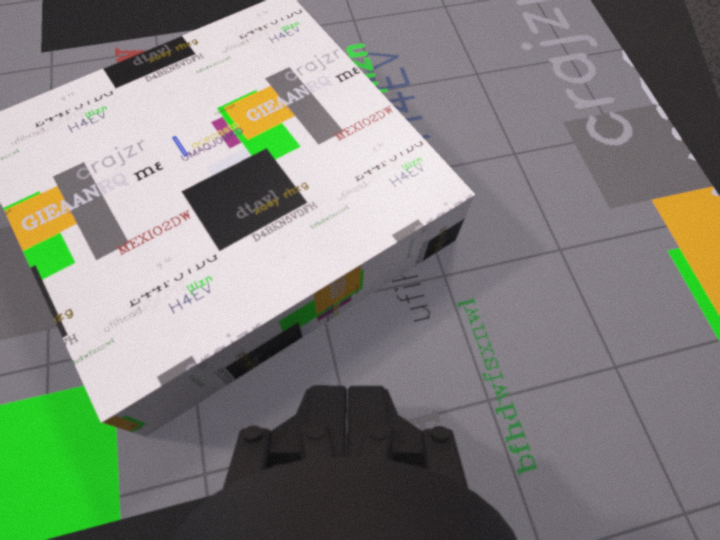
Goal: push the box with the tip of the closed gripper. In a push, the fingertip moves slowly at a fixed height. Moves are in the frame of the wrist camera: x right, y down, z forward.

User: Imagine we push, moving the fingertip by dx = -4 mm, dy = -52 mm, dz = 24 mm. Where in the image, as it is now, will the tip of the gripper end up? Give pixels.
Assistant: (337, 243)

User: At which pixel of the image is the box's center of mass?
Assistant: (225, 186)

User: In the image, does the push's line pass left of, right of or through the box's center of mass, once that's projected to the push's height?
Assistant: Right of it

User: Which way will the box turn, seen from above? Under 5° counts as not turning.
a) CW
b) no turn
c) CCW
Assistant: c

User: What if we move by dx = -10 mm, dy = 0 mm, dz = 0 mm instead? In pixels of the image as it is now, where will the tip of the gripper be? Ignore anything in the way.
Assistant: (311, 418)
